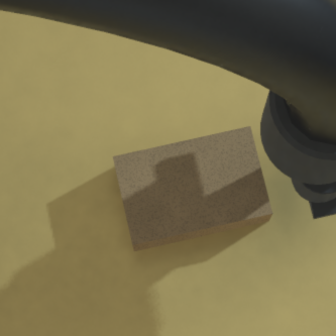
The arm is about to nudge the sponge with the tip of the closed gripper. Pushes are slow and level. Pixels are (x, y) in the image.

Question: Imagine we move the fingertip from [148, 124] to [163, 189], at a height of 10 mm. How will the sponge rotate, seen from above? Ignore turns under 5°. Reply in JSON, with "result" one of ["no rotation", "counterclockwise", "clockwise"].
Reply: {"result": "counterclockwise"}
